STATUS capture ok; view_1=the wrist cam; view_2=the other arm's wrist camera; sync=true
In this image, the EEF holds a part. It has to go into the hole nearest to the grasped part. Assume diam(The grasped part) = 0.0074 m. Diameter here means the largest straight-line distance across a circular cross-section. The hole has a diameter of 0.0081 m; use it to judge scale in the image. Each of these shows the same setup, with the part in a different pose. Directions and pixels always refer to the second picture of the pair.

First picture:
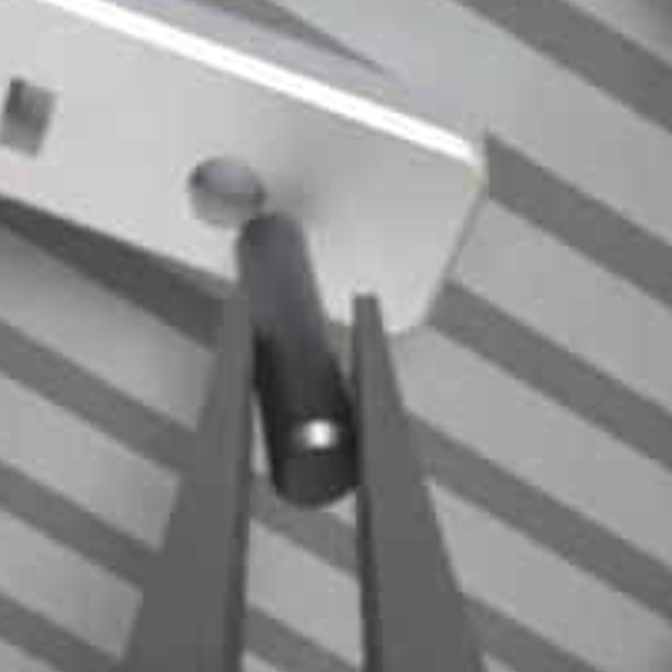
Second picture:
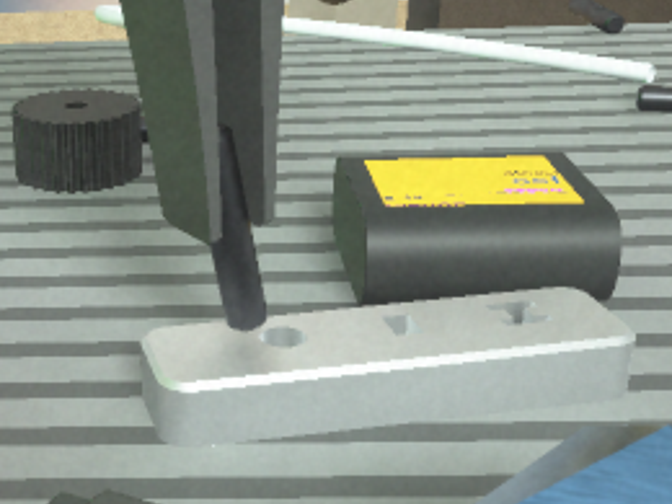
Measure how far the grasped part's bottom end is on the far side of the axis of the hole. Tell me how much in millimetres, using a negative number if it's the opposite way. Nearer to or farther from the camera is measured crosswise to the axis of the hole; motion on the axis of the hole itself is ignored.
0.4

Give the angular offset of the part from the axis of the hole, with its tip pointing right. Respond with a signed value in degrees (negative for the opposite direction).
10.7

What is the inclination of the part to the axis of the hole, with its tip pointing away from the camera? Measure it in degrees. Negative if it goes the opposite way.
6.8
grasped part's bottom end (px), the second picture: (248,323)
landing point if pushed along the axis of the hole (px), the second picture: (247,335)

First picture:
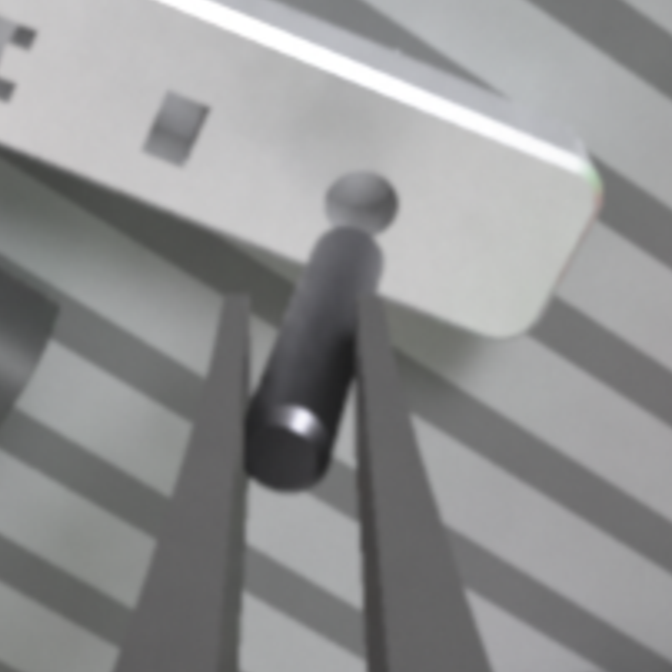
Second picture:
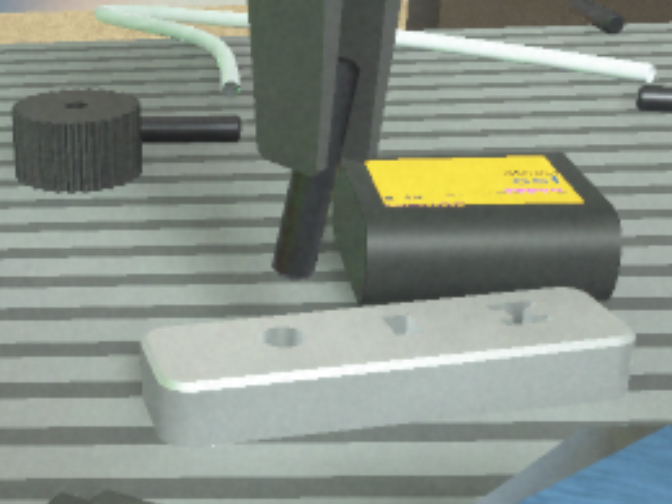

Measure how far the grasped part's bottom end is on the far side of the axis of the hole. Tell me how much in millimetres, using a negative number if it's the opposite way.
1.4

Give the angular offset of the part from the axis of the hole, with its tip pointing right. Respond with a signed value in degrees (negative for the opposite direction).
-9.6

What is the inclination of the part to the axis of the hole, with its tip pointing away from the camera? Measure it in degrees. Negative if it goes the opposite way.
-3.8
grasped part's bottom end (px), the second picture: (291,274)
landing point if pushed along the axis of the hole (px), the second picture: (289,333)

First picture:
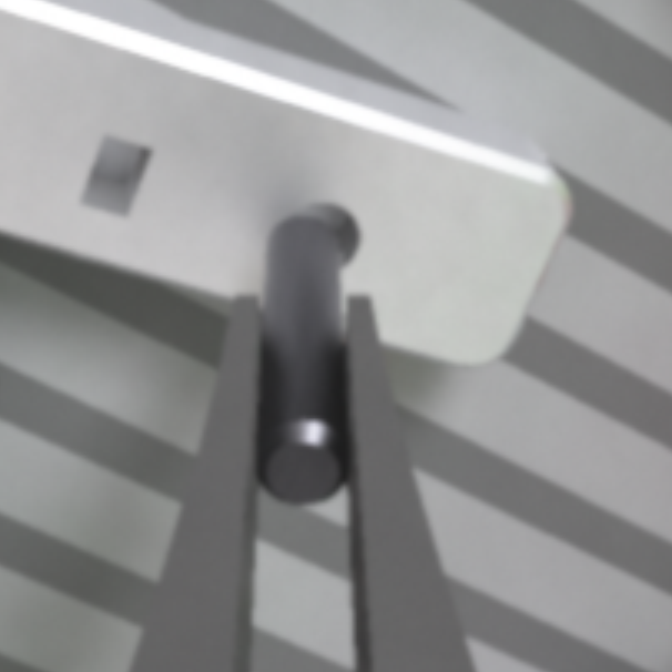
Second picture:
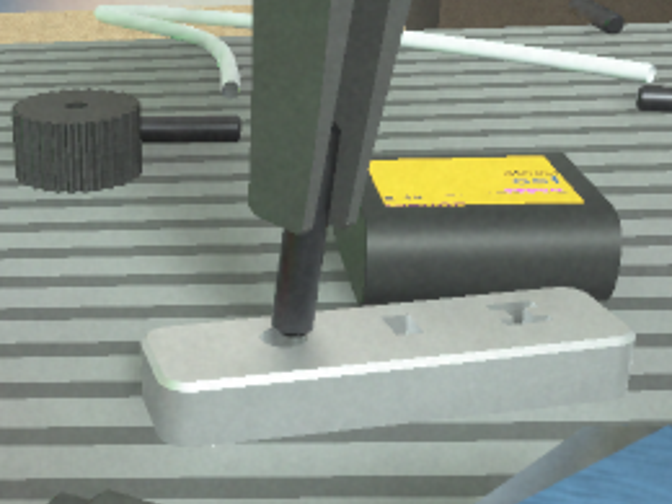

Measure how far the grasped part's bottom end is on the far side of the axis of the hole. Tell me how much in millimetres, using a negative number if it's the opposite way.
1.4

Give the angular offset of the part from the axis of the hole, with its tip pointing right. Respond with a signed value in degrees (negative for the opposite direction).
-5.0

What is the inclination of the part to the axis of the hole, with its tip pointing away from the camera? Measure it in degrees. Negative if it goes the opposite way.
-4.6
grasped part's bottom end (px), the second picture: (291,331)
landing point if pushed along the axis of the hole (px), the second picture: (291,333)
